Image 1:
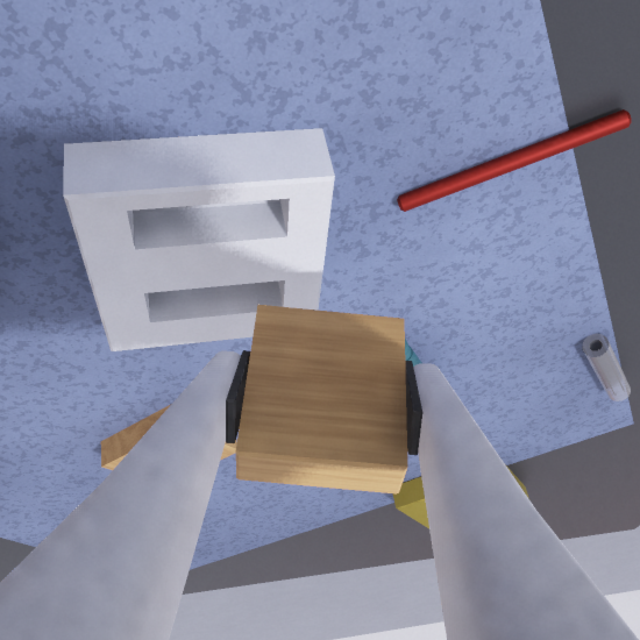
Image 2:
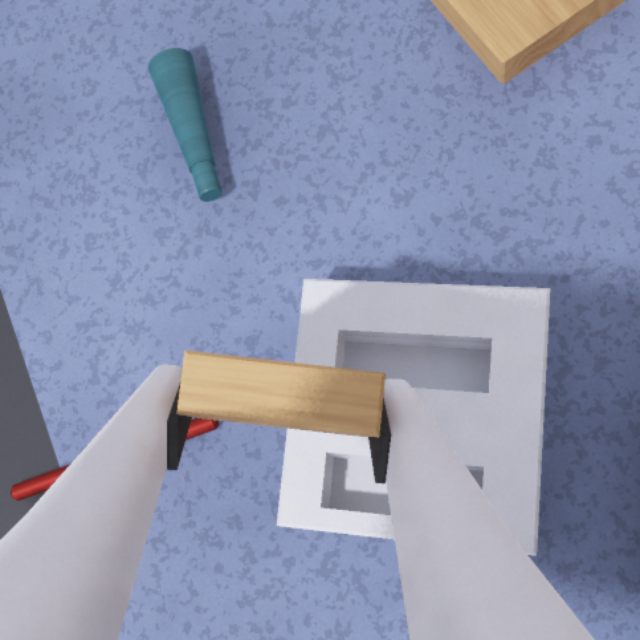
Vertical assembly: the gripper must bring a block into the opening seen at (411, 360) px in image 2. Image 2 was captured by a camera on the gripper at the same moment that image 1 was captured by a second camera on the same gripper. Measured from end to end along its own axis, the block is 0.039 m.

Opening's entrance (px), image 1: (216, 301)
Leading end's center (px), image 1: (329, 324)
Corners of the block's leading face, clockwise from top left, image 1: (260, 304), (400, 318), (394, 344), (260, 331)
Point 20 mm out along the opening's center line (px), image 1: (224, 368)
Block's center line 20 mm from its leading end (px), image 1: (324, 395)
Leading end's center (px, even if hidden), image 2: (280, 402)
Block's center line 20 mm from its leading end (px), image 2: (281, 398)
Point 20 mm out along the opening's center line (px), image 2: (404, 339)
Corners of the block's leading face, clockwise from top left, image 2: (208, 371), (358, 389), (353, 432), (202, 415)
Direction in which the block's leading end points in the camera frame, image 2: [0.01, 0.08, 1.00]
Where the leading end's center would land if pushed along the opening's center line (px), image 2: (300, 417)
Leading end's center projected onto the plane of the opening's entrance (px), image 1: (313, 255)
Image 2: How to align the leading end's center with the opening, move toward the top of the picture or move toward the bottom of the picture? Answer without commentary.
Up
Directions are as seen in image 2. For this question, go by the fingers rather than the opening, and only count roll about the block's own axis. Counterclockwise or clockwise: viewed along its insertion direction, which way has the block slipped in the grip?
It has slipped clockwise in the grip.
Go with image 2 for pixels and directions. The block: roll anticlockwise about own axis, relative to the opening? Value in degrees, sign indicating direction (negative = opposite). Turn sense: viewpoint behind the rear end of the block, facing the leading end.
-1
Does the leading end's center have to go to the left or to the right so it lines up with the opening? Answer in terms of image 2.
Right
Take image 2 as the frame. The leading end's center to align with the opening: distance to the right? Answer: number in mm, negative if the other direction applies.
26
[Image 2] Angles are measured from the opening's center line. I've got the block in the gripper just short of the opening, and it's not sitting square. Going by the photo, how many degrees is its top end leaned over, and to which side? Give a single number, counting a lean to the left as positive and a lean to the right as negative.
-13°
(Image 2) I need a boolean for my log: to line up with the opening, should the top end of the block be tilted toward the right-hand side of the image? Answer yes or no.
no
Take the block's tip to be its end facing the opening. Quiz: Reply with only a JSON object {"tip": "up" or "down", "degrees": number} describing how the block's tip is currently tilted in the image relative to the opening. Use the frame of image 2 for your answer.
{"tip": "up", "degrees": 8}
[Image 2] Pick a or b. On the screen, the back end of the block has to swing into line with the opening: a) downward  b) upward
b
